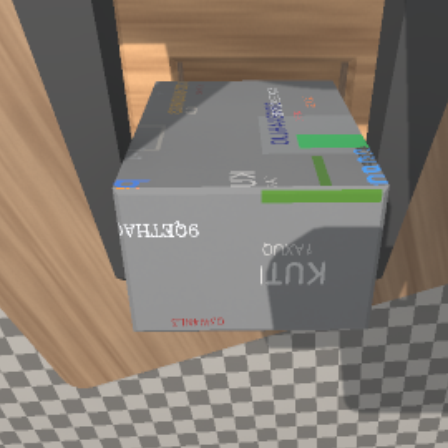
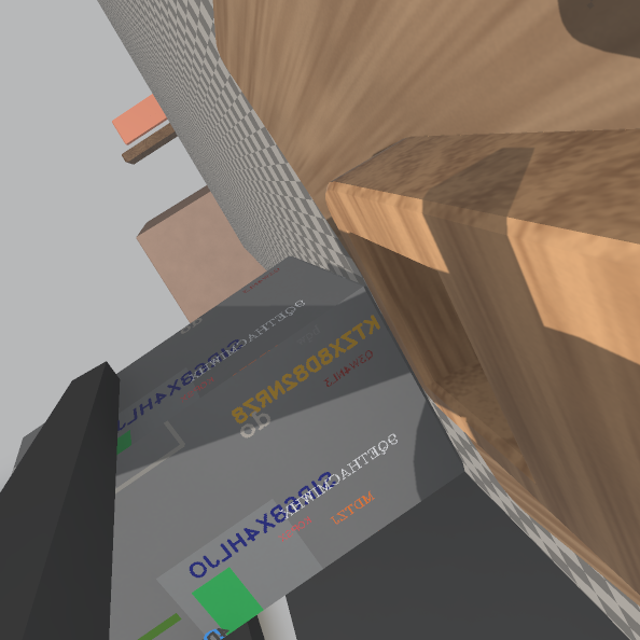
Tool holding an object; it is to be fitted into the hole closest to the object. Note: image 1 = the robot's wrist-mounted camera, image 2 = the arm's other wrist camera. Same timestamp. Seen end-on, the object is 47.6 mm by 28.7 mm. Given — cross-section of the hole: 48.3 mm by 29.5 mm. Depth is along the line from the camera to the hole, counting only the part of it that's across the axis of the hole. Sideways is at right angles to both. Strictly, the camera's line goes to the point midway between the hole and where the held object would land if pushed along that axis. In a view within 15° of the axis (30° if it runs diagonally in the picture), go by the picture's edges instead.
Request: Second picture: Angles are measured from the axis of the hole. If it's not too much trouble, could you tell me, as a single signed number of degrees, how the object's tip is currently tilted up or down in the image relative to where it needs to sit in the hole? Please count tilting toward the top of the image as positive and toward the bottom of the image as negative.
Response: +7°
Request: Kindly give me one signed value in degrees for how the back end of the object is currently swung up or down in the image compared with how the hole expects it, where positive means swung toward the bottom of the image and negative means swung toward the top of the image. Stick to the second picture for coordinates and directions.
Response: +7°
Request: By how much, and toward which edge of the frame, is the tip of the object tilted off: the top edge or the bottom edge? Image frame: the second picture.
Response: 7° toward the top edge
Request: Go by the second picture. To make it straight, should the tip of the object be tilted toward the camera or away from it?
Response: The tip should be tilted 6° toward the camera.
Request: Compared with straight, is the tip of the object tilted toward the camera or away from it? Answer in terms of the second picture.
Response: The tip is tilted 6° away from the camera.
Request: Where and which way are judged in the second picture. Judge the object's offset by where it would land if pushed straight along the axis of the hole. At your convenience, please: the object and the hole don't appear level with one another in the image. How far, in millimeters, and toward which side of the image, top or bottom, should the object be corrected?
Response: Toward the bottom, 3.8 mm
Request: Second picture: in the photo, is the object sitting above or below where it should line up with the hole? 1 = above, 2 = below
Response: 1
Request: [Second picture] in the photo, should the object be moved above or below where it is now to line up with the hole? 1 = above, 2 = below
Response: 2
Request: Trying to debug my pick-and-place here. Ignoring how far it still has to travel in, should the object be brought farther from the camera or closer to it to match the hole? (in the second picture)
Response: Farther
